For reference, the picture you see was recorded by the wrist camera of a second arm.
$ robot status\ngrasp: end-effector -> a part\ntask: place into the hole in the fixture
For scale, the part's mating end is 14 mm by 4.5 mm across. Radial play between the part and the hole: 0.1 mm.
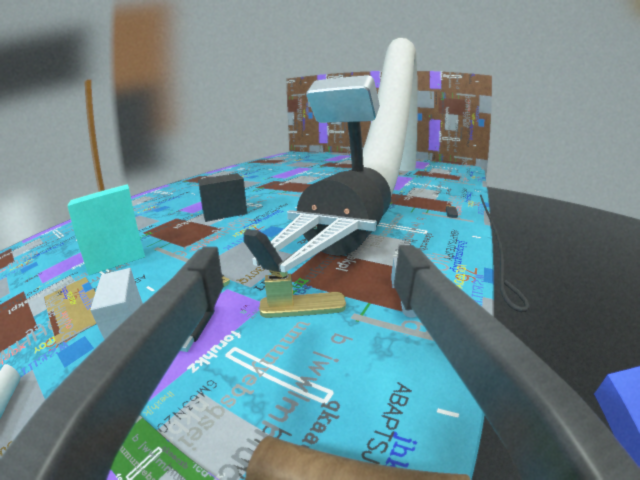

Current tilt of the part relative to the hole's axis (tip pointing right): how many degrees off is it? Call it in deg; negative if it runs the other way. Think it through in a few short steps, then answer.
Tip at (278, 273)
30 mm back along its center line: (261, 248)
If it were straight, that would be at (274, 235)
The difference has a component of 14.5 px left
At about 1.49 px/mm, that's 14.5 / 1.49 = 9.7 mm
Its top leans asin(9.7 / 30) = 19° that way, so its tip points right
Answer: 19
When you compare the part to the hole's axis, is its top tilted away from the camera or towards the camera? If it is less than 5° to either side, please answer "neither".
towards
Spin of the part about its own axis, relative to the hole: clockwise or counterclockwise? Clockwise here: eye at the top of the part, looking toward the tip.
clockwise
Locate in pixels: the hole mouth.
(278, 277)
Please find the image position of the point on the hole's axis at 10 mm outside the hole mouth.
(276, 265)
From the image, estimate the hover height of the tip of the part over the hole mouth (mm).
3.2 mm
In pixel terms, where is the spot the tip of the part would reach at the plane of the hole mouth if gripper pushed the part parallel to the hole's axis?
(279, 277)
